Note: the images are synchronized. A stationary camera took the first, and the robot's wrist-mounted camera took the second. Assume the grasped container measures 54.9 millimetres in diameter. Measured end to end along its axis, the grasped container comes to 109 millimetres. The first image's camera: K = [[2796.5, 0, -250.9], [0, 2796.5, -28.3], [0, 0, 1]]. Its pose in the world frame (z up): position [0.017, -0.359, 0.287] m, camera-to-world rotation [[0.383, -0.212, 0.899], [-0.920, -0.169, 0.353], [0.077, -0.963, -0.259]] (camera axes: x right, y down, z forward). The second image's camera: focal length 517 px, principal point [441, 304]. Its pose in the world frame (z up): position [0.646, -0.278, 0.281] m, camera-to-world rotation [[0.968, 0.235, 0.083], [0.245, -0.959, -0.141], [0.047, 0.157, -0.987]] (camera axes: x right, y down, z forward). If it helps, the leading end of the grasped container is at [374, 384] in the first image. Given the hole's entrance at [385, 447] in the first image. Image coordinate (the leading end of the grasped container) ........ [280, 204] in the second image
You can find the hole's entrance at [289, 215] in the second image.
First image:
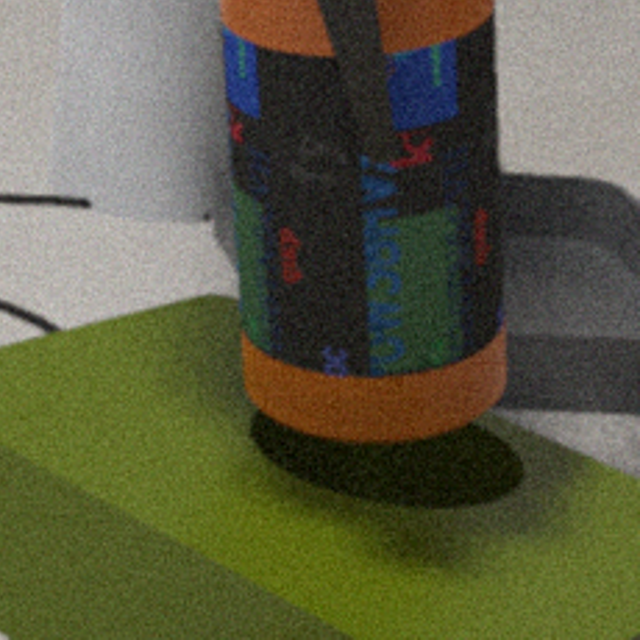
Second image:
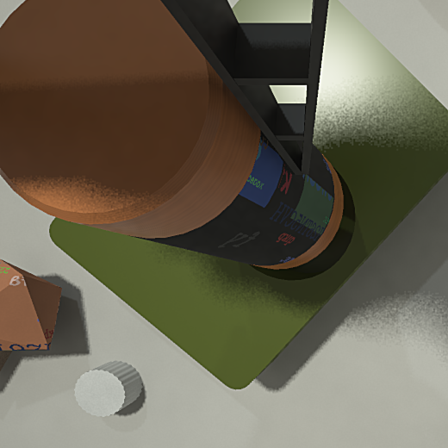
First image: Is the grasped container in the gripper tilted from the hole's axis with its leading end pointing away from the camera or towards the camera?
away
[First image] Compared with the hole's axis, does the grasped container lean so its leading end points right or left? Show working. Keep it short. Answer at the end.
Leading end at [374, 384]
50 mm back along its center line: [364, 171]
If it were straight, that would be at [406, 164]
The difference has a component of 40.5 px left
At about 4.91 px/mm, that's 40.5 / 4.91 = 8.2 mm
Its tail end leans asin(8.2 / 50) = 9° that way, so its leading end points right
So: right
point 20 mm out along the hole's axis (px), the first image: [398, 361]
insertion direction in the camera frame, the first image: [-0.08, 0.96, 0.26]
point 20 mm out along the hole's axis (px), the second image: [278, 214]
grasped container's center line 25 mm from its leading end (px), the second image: [255, 190]
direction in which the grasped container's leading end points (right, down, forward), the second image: [0.06, 0.02, 1.00]
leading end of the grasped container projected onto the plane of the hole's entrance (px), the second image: [288, 205]
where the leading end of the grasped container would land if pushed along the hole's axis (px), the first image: [365, 445]
